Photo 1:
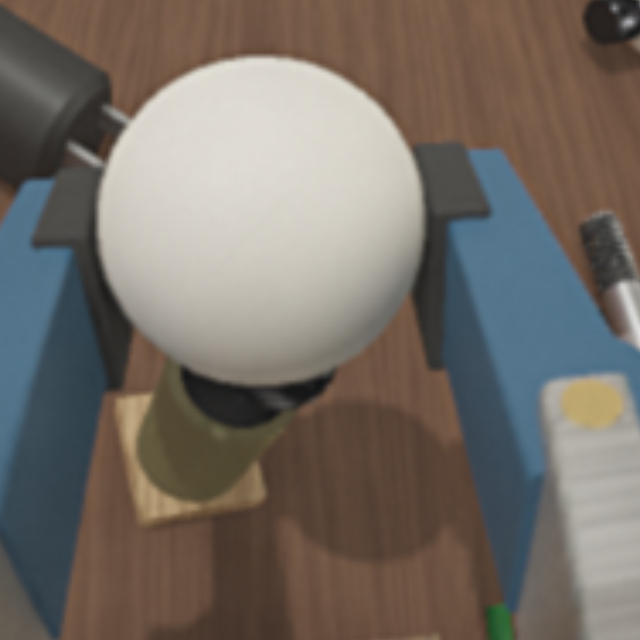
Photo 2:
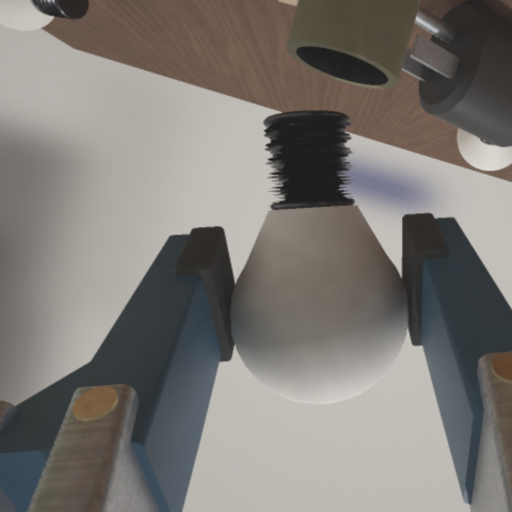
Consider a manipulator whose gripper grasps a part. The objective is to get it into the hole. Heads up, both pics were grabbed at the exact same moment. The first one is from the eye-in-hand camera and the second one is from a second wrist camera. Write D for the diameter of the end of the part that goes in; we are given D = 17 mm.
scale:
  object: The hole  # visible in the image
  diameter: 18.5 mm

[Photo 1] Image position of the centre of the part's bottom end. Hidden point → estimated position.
(282, 358)
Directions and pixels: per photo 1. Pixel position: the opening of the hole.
(237, 373)
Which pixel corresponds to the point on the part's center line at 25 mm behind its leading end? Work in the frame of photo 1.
(269, 277)
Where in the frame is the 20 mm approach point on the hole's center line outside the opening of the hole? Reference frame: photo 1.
(271, 318)
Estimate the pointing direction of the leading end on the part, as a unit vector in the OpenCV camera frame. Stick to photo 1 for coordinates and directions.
[-0.02, 0.53, 0.85]
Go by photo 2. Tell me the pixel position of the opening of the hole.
(342, 67)
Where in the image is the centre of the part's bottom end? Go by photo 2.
(306, 118)
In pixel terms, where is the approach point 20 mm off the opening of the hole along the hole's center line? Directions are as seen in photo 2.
(315, 167)
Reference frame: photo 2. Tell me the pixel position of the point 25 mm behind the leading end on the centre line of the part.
(316, 248)
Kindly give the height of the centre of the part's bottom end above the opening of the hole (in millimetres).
11.6 mm
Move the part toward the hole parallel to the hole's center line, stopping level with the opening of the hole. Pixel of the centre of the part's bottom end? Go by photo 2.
(322, 57)
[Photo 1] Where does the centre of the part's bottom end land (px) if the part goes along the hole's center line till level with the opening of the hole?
(262, 387)
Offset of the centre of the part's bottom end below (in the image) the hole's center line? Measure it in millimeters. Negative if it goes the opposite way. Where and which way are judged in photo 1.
1.8
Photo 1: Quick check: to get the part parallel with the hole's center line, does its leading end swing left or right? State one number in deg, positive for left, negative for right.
19.3
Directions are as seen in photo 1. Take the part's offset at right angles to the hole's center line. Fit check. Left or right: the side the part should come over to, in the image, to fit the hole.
Left
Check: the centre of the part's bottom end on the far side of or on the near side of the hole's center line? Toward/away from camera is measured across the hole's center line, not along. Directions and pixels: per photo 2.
near side
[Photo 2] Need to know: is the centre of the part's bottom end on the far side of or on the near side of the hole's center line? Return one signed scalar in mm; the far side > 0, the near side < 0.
-1.9
